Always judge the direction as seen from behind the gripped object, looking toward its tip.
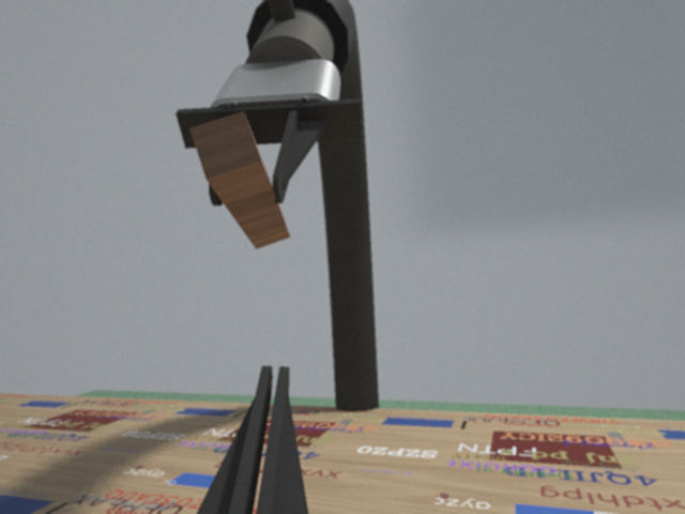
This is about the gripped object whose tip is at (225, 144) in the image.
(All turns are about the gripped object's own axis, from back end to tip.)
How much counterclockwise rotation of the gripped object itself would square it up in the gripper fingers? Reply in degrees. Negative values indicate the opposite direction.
19

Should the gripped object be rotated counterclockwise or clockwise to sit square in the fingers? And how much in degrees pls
19° counterclockwise
